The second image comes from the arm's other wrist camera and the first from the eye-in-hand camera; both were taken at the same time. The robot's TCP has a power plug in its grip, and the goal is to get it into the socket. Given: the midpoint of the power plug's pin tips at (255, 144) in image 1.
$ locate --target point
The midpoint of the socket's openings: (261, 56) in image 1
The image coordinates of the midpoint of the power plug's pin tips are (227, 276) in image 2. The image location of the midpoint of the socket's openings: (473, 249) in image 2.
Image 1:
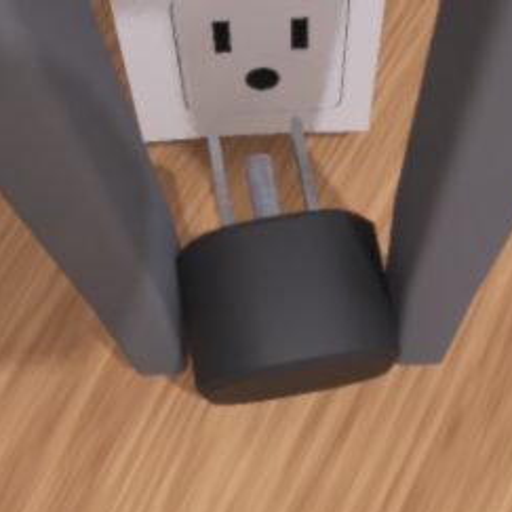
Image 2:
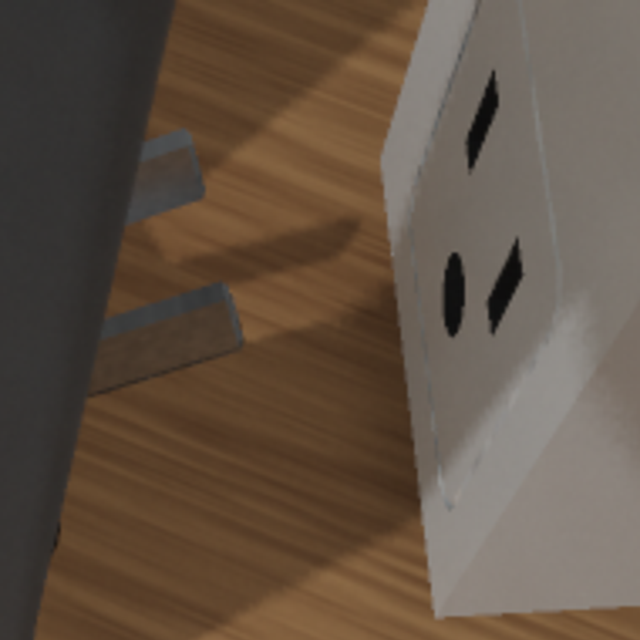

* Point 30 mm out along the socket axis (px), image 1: (266, 196)
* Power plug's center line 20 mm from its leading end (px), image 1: (277, 258)
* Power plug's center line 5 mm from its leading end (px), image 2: (161, 298)
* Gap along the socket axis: 16.8 mm
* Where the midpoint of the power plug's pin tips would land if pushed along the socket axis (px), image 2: (458, 260)
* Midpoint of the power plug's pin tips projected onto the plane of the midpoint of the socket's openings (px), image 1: (253, 71)

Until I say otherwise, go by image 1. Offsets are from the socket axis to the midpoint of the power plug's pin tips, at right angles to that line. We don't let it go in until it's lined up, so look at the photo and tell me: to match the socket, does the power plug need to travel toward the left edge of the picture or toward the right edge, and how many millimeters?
Toward the right edge, 1.4 mm

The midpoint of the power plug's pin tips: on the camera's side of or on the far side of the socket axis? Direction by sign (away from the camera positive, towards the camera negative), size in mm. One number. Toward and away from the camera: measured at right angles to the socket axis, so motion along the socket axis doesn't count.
3.7

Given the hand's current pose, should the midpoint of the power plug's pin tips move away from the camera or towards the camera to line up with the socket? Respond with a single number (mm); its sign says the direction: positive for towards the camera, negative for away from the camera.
3.7

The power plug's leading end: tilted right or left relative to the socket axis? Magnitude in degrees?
8° left

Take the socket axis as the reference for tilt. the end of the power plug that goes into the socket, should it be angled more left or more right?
right

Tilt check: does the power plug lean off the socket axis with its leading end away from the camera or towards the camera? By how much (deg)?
14° towards

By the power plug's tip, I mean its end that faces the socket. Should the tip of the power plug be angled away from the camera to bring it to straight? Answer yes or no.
yes

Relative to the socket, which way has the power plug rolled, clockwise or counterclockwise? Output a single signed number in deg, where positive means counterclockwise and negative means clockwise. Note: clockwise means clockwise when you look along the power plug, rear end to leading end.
2

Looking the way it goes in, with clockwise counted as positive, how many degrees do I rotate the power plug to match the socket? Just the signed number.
+2
